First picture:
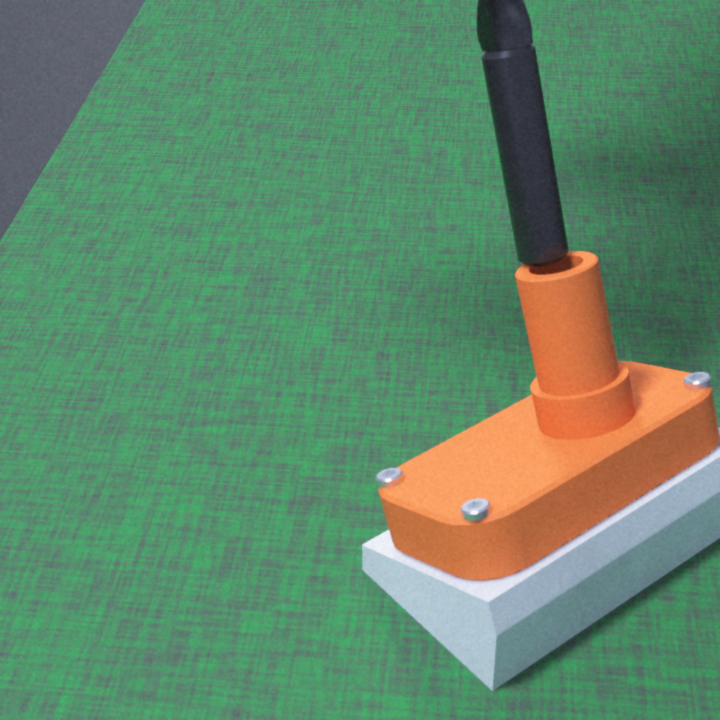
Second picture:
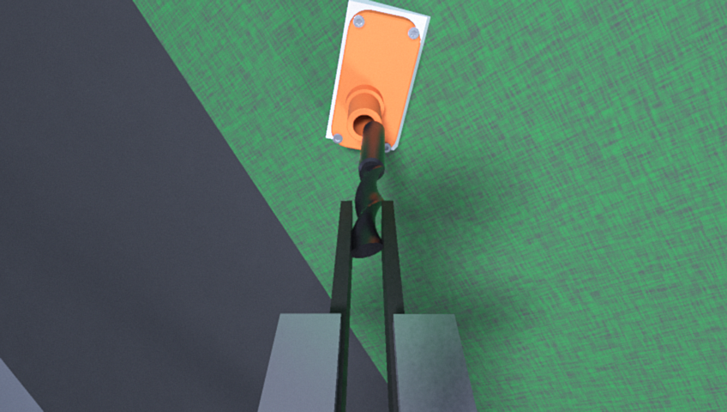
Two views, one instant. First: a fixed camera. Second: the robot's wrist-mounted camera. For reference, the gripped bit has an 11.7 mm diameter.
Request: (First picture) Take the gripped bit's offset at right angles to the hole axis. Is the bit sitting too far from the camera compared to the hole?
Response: Yes

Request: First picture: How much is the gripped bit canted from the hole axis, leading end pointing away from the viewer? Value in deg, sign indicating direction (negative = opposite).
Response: 1

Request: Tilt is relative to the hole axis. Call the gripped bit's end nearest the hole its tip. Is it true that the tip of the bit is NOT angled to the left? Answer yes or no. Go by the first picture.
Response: no

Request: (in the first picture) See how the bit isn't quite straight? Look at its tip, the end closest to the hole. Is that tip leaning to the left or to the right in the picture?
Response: Left

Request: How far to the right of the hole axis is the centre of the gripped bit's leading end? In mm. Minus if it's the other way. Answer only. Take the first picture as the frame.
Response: -2.3

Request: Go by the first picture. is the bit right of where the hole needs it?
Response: no
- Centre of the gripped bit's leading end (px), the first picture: [543, 259]
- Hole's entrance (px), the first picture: [555, 265]
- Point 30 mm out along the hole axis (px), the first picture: [529, 134]
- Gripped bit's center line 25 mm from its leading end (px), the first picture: [525, 152]
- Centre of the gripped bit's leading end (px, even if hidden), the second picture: [373, 130]
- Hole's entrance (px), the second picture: [364, 125]
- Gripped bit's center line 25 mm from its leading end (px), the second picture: [372, 149]
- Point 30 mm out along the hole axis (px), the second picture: [364, 148]
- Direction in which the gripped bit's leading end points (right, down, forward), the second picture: [0.04, -0.51, 0.86]
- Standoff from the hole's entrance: 0.3 mm
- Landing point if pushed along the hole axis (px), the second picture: [373, 130]
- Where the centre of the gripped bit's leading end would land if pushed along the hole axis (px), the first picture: [544, 260]
